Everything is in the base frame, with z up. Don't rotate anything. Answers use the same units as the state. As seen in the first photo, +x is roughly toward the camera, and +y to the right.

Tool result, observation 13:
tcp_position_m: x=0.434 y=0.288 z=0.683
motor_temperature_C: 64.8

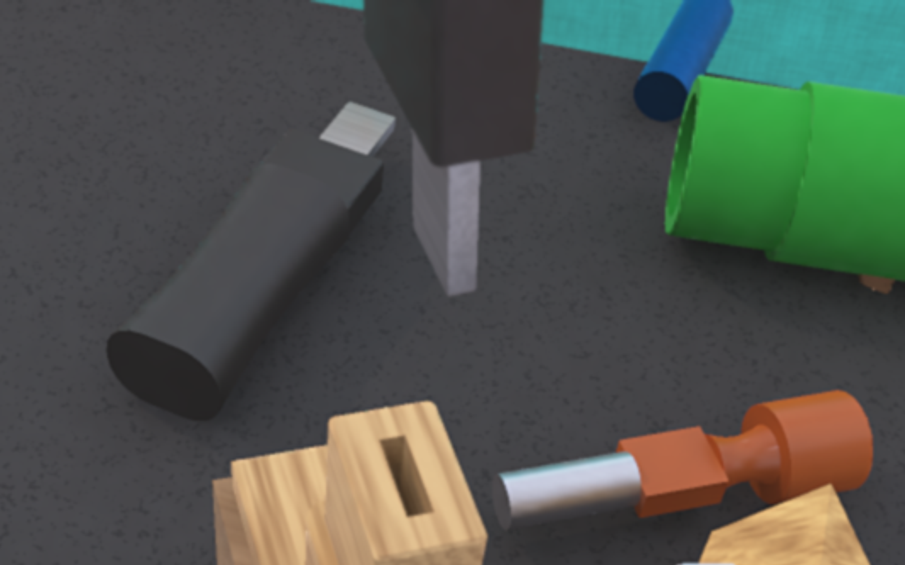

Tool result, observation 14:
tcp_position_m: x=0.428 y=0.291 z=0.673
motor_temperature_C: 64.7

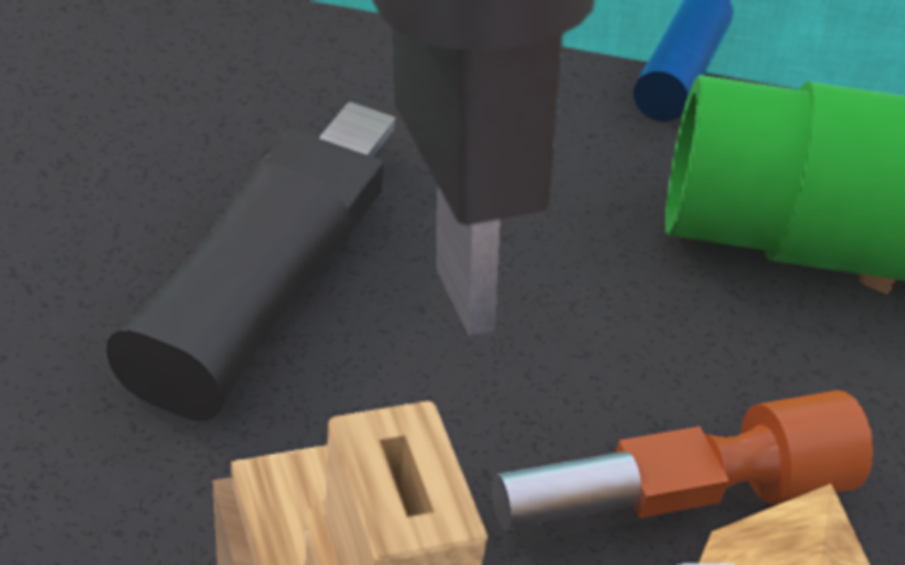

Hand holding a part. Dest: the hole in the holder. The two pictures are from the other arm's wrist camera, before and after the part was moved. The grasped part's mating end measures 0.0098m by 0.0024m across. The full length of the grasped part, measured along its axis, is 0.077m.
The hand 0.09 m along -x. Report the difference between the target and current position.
x=-0.090 y=0.000 z=0.000
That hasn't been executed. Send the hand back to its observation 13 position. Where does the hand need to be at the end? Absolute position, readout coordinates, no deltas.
x=0.434 y=0.288 z=0.683
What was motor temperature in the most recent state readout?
64.7 C
